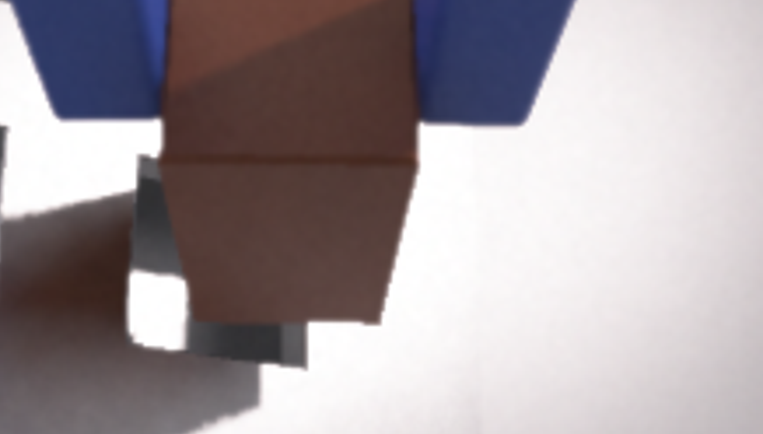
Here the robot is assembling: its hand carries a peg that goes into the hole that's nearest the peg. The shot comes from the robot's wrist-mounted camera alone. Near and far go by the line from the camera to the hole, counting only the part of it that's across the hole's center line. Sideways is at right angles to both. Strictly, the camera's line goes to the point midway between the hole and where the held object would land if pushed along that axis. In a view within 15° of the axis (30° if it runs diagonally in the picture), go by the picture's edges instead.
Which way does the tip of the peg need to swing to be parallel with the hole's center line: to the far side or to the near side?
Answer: near side
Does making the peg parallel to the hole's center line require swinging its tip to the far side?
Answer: no
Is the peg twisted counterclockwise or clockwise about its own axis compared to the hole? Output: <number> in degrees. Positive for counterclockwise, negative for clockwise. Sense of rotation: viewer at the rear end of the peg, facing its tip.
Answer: 0
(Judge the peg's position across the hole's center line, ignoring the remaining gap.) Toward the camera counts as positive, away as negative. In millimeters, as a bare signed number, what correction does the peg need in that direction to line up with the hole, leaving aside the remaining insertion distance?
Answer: 5
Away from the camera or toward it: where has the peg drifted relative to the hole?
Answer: Away from it
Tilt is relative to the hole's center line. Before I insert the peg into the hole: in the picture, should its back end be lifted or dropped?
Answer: Dropped
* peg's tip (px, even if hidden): (288, 237)
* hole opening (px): (222, 262)
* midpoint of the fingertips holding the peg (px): (290, 69)
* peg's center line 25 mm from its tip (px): (289, 173)
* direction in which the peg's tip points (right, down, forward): [0.01, 0.29, 0.96]
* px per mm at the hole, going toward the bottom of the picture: 6.2
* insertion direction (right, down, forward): [-0.47, 0.24, 0.85]
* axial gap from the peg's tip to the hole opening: 0.013 m
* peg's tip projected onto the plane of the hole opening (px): (250, 260)
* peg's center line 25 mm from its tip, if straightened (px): (375, 185)
